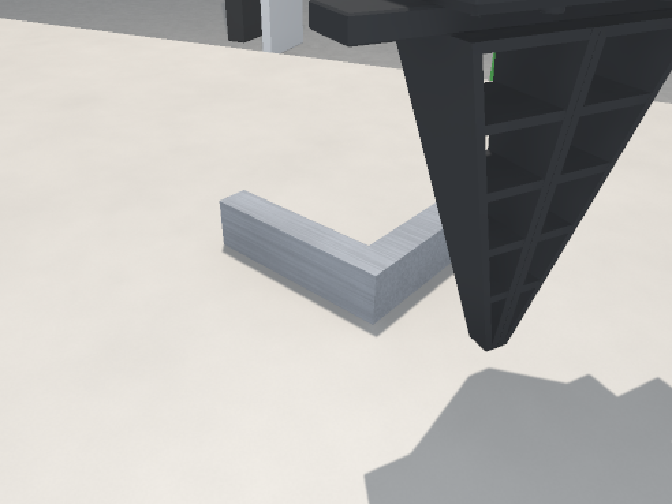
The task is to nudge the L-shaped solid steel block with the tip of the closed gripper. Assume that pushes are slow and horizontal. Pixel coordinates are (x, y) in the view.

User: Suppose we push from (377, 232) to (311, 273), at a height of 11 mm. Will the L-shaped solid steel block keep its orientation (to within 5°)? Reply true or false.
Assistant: true

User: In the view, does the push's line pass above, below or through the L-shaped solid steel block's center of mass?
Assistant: Through it

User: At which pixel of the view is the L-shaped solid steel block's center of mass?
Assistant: (354, 248)

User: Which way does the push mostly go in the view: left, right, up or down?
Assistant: left
